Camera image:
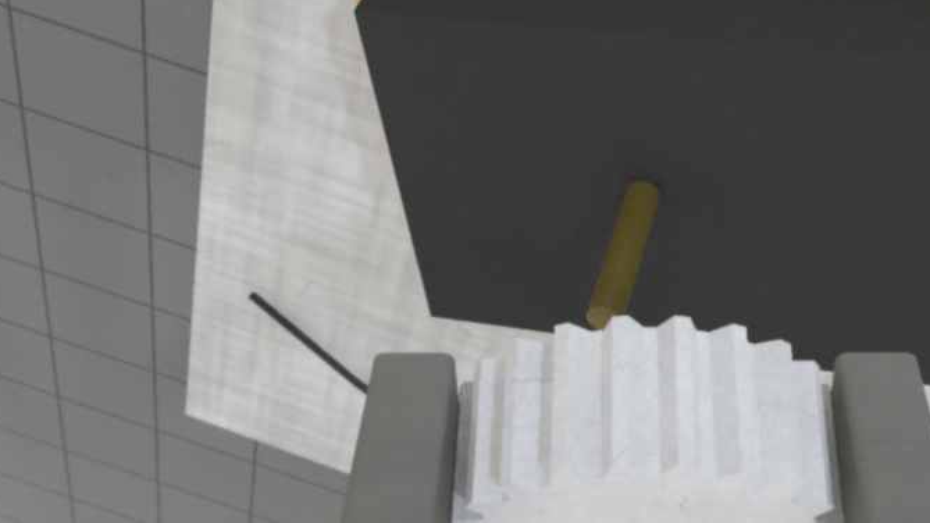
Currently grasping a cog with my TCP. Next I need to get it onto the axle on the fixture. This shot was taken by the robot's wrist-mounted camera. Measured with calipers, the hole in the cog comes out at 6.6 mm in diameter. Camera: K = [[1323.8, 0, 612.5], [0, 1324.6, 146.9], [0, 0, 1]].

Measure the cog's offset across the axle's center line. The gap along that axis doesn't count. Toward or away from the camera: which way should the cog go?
Away from the camera
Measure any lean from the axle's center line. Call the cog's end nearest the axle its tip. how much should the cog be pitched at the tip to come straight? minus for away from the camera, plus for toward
-9°
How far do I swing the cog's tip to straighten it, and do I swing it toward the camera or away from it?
9°, away from the camera
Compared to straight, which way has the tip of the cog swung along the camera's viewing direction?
Toward the camera
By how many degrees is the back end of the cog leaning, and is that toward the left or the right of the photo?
15°, toward the right.
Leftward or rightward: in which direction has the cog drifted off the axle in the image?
Rightward
